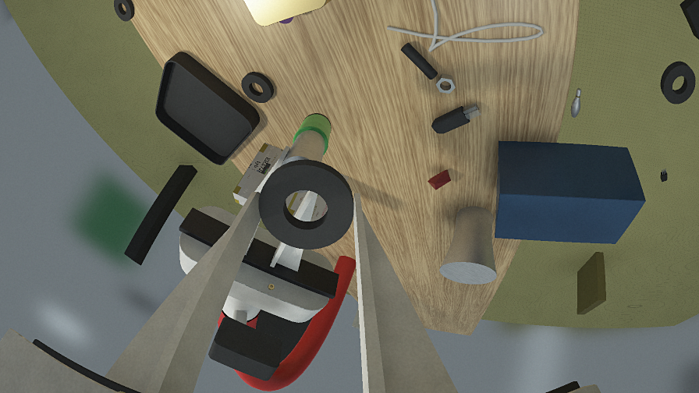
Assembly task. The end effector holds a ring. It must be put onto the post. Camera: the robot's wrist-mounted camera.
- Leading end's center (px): [307, 203]
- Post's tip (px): [298, 176]
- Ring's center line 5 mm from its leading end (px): [305, 208]
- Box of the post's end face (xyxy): [282, 161, 314, 191]
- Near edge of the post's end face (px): [302, 162]
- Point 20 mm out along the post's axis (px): [291, 195]
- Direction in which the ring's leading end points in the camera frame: [-0.02, -0.45, 0.89]
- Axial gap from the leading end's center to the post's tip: 10.1 mm
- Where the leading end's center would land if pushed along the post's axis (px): [309, 193]
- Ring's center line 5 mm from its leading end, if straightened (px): [305, 208]

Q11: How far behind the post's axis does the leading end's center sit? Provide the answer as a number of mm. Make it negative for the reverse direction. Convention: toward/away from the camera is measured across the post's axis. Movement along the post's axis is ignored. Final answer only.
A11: 7.3

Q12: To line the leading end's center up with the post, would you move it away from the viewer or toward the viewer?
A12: Toward
